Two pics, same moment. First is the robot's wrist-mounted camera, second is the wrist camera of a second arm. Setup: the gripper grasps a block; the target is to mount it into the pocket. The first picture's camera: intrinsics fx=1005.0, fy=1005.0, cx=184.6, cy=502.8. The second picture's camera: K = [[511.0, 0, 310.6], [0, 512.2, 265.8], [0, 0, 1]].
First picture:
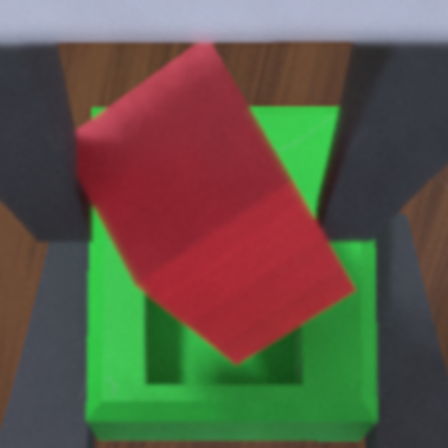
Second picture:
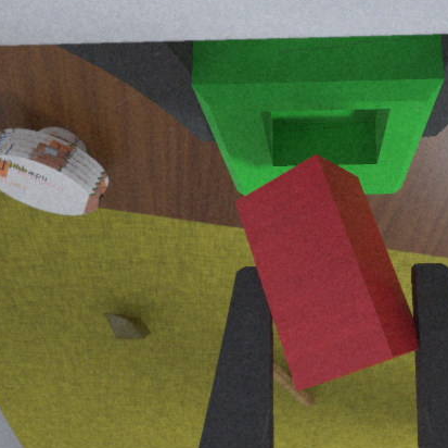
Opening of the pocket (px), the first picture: [223, 307]
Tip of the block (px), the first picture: [263, 272]
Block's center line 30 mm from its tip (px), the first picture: [171, 161]
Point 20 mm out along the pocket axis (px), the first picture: [227, 247]
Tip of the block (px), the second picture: [299, 188]
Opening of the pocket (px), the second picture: [325, 140]
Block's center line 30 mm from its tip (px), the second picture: [363, 367]
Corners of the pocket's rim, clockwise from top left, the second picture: [260, 111], [390, 108], [377, 164], [272, 166]
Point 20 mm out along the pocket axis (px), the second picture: [327, 260]
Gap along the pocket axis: 7.4 mm
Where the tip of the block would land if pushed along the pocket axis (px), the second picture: [298, 146]
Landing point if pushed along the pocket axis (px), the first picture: [259, 292]
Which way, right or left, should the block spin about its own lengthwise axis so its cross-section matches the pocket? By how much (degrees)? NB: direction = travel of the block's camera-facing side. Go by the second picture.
Right, 28 deg
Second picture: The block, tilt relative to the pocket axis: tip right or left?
Left
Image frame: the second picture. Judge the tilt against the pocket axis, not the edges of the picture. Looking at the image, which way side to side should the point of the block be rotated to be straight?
Right
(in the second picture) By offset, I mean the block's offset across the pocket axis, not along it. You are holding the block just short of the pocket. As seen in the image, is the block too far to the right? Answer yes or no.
No
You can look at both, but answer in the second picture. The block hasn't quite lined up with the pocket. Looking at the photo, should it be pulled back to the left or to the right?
It should be pulled back to the right.
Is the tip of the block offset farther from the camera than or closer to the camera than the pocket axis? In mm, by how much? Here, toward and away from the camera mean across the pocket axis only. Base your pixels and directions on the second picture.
Farther, 1.8 mm
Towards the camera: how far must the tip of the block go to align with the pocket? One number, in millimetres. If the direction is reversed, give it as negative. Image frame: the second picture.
1.8
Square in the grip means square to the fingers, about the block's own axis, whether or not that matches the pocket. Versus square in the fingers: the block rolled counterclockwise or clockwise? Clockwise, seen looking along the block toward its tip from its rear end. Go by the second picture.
Counterclockwise
